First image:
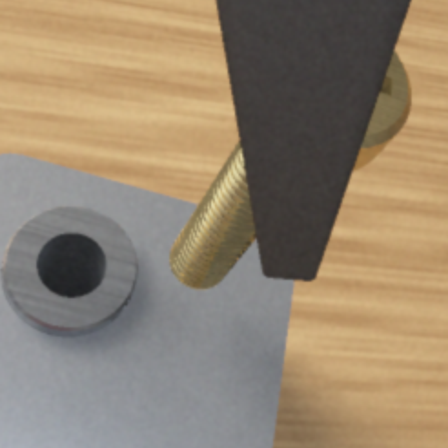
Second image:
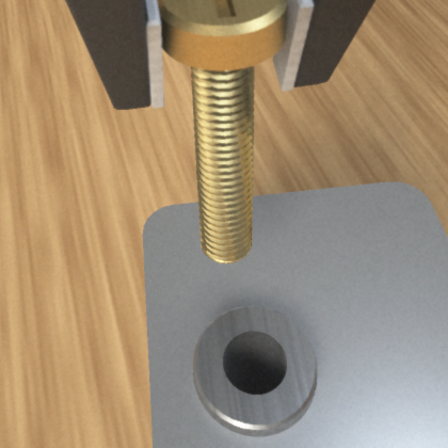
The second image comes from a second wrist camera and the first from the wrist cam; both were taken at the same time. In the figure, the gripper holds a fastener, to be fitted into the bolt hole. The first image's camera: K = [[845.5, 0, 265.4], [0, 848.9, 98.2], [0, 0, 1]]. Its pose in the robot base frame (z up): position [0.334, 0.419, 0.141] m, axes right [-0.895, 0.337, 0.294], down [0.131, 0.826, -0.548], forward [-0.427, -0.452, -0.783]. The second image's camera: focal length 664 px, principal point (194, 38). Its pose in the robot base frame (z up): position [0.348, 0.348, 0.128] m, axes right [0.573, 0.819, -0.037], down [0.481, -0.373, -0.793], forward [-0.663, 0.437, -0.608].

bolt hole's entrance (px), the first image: (72, 264)
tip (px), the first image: (197, 261)
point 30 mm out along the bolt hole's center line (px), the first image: (105, 148)
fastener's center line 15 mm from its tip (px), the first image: (234, 211)
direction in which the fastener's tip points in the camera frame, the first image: [-0.34, 0.53, 0.77]
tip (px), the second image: (226, 243)
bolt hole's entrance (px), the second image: (254, 361)
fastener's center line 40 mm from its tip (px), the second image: (221, 23)
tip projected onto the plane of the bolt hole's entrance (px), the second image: (226, 268)
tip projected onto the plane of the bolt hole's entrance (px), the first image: (186, 281)
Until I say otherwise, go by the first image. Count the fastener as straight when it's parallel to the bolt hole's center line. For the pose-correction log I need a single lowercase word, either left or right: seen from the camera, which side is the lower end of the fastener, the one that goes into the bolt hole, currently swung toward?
left
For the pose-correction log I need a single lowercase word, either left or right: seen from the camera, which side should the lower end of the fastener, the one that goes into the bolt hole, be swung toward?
right
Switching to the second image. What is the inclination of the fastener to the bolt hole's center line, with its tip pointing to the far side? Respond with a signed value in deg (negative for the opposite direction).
-2.9
